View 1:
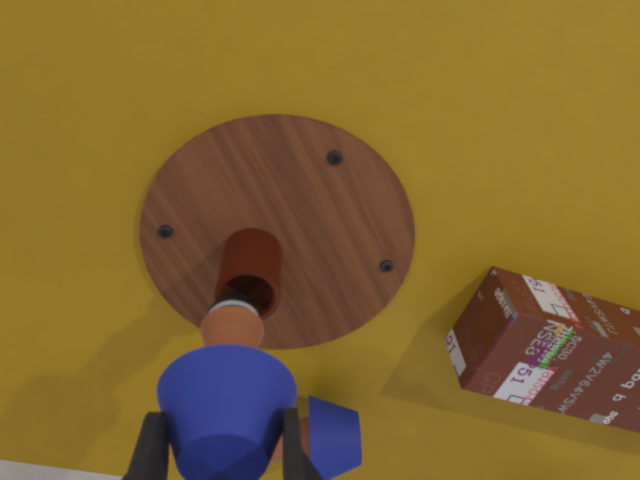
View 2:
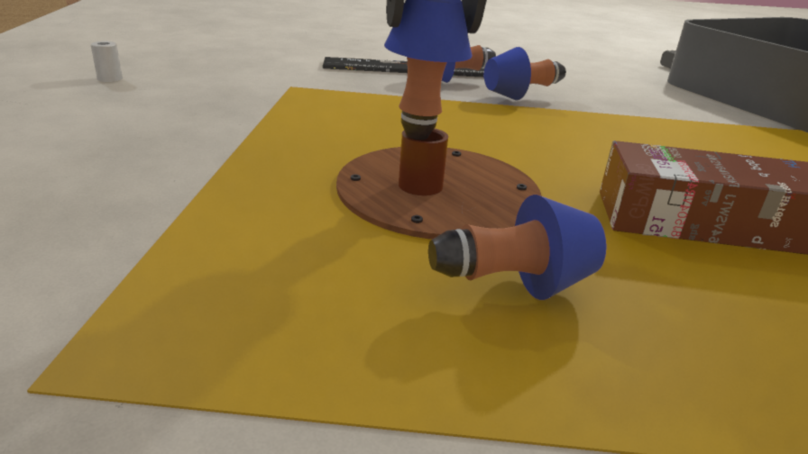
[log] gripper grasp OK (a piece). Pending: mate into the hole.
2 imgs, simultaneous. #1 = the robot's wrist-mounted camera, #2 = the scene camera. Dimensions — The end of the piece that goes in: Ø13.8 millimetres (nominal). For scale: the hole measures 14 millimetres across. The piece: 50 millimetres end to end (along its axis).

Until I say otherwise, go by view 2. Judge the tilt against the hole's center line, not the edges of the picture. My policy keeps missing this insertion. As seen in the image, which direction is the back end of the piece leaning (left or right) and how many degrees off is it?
Right, 3 degrees
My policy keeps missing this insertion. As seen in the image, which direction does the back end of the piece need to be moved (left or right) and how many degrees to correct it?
Left, 3 degrees
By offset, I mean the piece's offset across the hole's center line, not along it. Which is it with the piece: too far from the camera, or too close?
Too close to the camera, 2.8 mm.
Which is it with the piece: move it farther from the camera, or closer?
Move it farther from the camera, 2.8 mm.
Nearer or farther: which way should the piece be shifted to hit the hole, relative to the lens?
Farther
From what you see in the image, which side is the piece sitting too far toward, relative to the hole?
The left
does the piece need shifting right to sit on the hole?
yes
